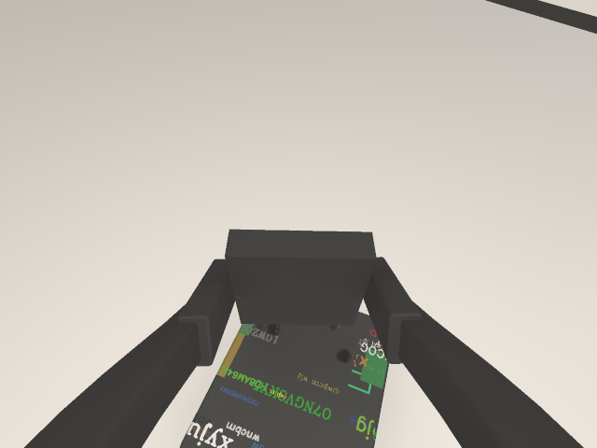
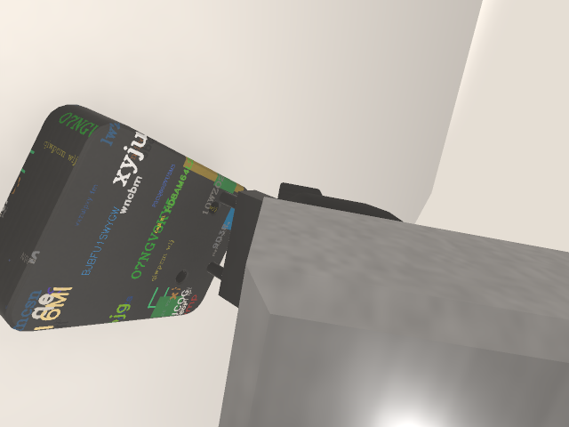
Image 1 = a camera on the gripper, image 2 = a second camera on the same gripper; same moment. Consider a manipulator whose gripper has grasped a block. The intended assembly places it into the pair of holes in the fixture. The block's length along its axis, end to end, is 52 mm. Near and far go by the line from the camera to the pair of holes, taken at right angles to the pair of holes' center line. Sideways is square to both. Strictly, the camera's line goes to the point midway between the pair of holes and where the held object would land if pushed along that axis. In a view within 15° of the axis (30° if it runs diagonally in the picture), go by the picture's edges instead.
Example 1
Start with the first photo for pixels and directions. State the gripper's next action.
Tilt the block's tail end 3° right and 3° away from the camera, pivoting on its tip. Twist it 20° clockwise, as seen from its tail end. Move the block 5 mm right and 4 mm toward the camera. Then slide it straight in.
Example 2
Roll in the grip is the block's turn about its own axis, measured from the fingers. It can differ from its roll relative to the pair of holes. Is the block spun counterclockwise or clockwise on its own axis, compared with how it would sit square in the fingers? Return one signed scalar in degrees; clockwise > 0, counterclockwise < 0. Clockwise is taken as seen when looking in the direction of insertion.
1
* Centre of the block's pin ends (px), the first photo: (296, 324)
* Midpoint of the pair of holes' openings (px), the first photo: (307, 341)
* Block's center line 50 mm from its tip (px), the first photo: (300, 247)
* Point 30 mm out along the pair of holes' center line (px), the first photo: (317, 300)
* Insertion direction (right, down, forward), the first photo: [-0.08, 0.67, 0.74]
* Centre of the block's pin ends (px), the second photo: (216, 232)
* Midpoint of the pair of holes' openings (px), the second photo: (198, 242)
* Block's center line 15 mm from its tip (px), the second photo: (246, 248)
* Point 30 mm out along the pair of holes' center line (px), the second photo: (261, 281)
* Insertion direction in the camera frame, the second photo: [-0.81, -0.38, 0.45]
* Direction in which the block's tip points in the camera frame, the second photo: [-0.80, -0.33, 0.50]
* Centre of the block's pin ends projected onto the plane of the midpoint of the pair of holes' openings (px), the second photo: (210, 229)
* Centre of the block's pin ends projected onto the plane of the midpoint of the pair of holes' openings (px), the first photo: (296, 328)
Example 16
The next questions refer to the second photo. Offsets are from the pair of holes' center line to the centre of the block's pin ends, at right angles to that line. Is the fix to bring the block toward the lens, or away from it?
Toward the lens, 2 mm.
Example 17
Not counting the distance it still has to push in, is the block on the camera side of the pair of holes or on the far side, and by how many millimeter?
On the far side, 2 mm.
